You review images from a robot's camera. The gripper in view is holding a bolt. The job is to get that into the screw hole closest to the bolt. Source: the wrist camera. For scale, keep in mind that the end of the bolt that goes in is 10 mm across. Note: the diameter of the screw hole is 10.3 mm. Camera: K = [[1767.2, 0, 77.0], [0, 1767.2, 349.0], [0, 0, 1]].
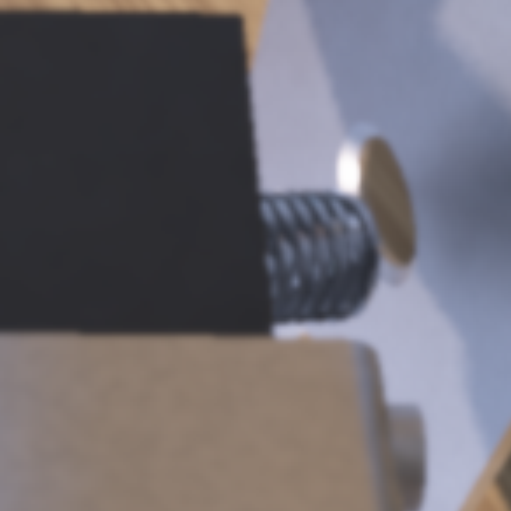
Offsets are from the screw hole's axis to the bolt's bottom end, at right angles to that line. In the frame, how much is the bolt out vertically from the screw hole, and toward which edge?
3.0 mm, toward the bottom edge
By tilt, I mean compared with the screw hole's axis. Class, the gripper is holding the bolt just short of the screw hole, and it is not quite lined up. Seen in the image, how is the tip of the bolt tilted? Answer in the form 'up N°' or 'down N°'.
down 10°
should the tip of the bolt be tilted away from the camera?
no
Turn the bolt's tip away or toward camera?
toward
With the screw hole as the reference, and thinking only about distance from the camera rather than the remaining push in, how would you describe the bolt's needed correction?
Further from the camera
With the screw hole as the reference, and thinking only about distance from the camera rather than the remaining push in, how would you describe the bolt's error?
Closer to the camera than the target
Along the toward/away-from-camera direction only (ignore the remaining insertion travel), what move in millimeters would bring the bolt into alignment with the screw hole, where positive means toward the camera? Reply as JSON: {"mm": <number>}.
{"mm": -2.4}
